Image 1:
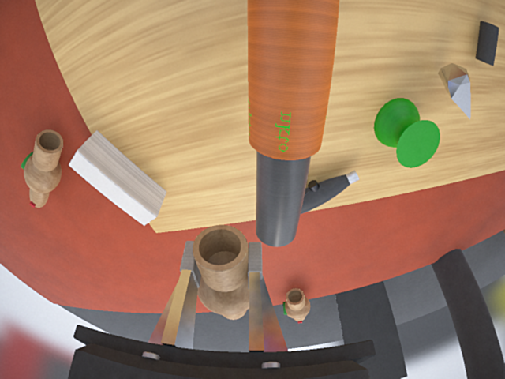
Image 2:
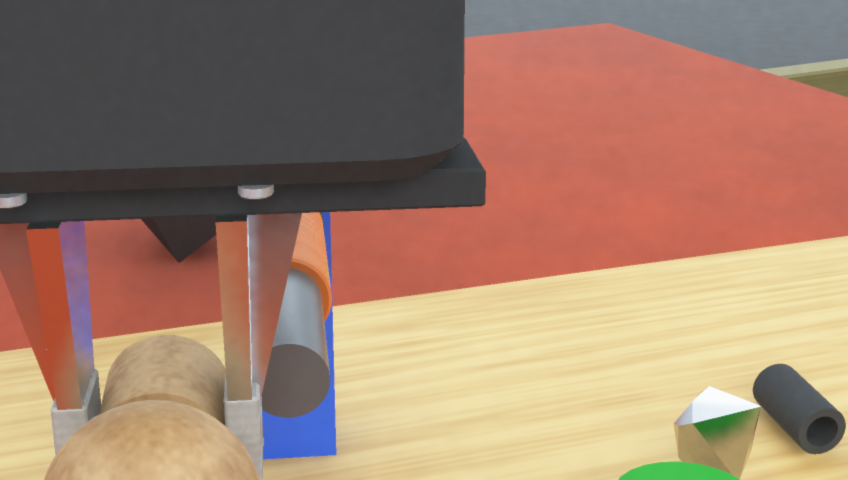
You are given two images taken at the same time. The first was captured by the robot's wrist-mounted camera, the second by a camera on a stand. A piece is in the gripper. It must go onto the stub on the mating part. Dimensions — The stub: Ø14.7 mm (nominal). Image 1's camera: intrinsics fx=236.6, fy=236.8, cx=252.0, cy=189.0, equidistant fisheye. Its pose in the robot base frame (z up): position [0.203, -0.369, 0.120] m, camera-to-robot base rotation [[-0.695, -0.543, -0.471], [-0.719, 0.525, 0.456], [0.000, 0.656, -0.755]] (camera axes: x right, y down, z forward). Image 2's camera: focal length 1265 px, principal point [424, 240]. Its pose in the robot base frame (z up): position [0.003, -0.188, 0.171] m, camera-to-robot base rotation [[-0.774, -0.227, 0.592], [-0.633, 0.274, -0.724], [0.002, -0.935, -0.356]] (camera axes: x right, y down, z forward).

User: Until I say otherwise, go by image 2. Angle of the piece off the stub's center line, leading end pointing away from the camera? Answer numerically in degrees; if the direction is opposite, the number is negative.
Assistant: -3
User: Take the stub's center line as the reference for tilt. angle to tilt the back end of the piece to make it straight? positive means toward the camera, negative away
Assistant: +3°
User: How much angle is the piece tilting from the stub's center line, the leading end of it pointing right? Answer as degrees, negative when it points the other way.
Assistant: 0
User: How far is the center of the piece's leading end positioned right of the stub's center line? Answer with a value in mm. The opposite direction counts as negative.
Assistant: -21
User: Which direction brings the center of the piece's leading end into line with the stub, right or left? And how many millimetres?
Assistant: Right, 21 mm
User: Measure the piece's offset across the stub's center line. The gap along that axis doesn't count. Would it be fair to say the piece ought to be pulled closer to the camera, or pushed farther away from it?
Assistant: pushed
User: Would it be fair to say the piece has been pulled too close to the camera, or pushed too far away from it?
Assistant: pulled
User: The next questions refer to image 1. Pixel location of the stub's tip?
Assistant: [276, 230]
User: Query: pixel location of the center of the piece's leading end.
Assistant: [219, 246]
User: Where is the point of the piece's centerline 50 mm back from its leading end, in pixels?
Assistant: [230, 294]
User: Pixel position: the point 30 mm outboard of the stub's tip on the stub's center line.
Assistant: [271, 271]
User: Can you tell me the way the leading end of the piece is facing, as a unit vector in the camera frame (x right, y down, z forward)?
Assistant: [0.00, -0.72, -0.69]
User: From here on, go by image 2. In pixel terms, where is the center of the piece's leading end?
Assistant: [168, 387]
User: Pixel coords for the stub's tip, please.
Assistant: [288, 381]
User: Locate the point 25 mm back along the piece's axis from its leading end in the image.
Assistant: [157, 470]
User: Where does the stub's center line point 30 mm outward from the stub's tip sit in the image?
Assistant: [292, 469]
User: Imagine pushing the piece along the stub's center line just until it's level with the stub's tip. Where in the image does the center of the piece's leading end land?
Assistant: [170, 372]
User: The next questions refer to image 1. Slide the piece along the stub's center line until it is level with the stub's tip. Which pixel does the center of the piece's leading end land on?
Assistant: [218, 236]
